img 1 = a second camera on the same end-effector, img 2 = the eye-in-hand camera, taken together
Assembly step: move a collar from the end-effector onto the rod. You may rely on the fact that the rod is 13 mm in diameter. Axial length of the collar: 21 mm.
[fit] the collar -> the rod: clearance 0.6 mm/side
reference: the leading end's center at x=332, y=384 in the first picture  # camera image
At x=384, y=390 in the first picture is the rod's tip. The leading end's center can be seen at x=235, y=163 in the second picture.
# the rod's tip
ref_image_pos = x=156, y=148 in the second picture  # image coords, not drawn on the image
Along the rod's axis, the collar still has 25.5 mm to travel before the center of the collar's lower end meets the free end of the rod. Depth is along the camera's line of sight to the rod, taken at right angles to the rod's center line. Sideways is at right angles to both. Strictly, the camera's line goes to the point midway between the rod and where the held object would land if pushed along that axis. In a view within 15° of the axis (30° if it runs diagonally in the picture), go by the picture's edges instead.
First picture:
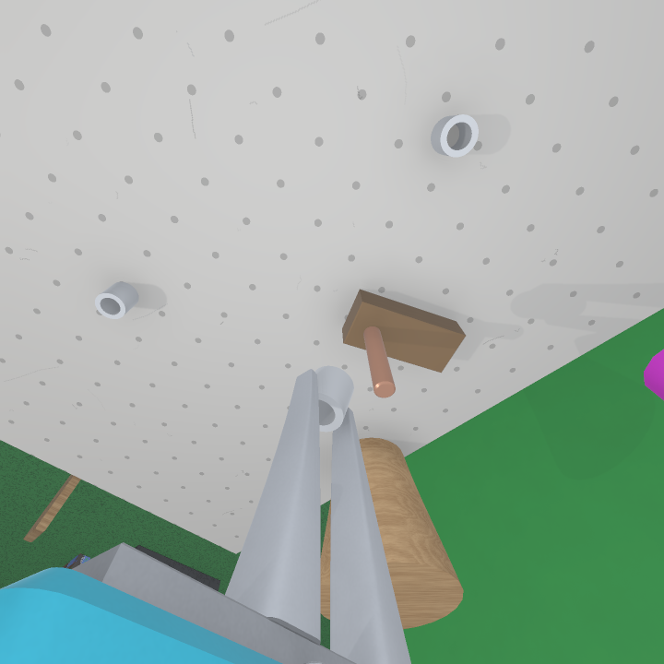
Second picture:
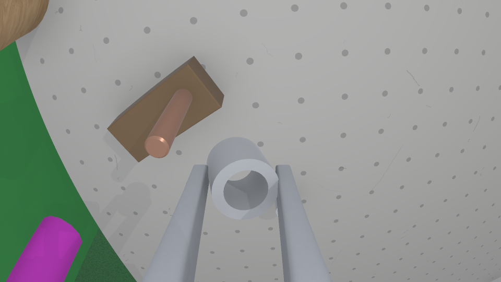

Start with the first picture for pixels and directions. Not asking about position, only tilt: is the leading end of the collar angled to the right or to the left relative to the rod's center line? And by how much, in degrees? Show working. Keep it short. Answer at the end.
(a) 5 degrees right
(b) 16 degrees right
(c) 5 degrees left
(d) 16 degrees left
Leading end at x=332, y=384
20 mm back along its center line: x=320, y=411
If it were straight, that would be at x=333, y=414
The difference has a component of 12.5 px to the left
At about 2.28 px/mm, that's 12.5 / 2.28 = 5.5 mm
Its back end leans asin(5.5 / 20) = 16° that way, so its leading end points to the right
Answer: b

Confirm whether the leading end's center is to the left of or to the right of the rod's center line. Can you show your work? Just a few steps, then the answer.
Leading end at x=332, y=384, rod at x=384, y=390
Gap along the axis ≈ 25.5 mm
Pushed straight on, it lands at x=331, y=354
Its miss has a component of 47.7 px to the left
Scale that way ≈ 1.76 px/mm
Offset = 47.7 / 1.76 = 27.1 mm
Answer: Left

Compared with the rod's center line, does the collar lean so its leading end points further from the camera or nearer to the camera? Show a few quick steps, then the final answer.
Leading end at x=332, y=384
20 mm back along its center line: x=320, y=411
If it were straight, that would be at x=333, y=414
The difference has a component of 3.3 px nearer to the camera
At about 1.71 px/mm, that's 3.3 / 1.71 = 1.9 mm
Its back end leans asin(1.9 / 20) = 5° that way, so its leading end points further from the camera
Answer: Further

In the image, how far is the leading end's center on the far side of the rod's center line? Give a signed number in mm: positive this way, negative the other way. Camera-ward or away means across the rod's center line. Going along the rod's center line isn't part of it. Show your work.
The first picture: leading end at x=332, y=384, rod at x=384, y=390
The second picture: leading end at x=235, y=163, rod at x=156, y=148
Let g be the gap along the axis, d the offset away from the first picture's camera, and s the offset to the right in the first picture
s ≈ -27.2 mm
In the first picture it looks -7.9 mm out along the axis: 0.67 g + 0.74 d + 0.07 s = -7.9
In the second picture it looks 28.6 mm across the axis (right is positive): -1.0 d + 0.09 s = 28.6
Solving: g = 25.3 mm, d = -31.0 mm
Answer: -31.0
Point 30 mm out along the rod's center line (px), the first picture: x=393, y=430
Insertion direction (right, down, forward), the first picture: [0.00, -0.50, 0.87]
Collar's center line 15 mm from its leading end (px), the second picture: x=242, y=182
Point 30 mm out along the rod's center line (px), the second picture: x=136, y=188
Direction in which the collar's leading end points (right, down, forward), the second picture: [-0.21, -0.32, 0.92]
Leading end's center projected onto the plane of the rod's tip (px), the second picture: x=237, y=130
